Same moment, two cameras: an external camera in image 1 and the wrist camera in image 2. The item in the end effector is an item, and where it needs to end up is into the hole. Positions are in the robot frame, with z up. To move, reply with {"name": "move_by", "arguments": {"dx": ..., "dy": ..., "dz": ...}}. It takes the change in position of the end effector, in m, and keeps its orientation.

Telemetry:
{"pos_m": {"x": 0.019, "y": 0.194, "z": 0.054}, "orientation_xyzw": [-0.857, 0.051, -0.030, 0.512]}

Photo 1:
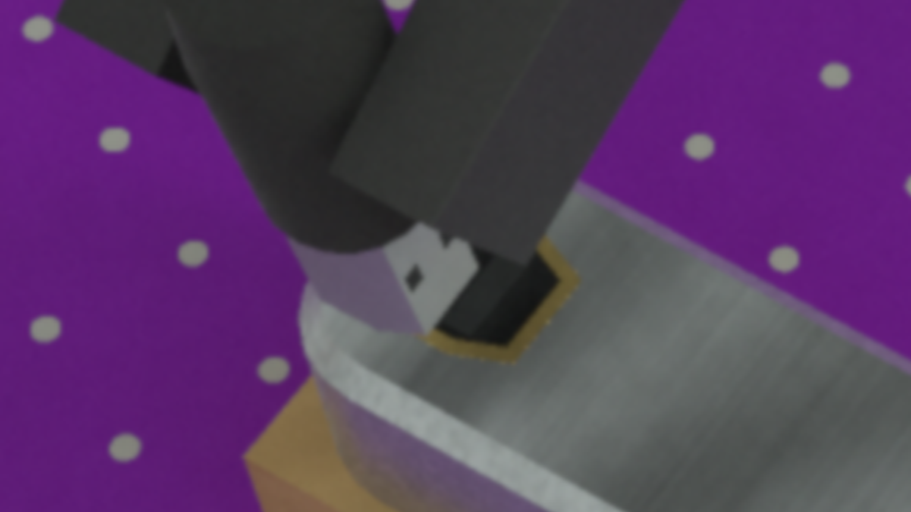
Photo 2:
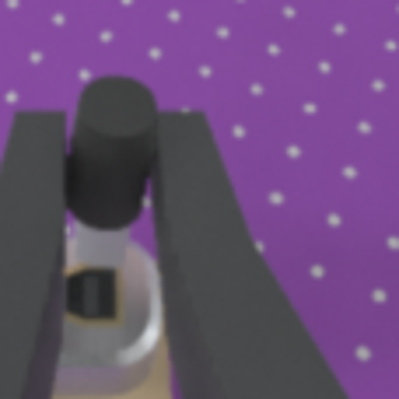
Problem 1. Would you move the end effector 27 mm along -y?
{"name": "move_by", "arguments": {"dx": 0.000, "dy": -0.027, "dz": 0.000}}
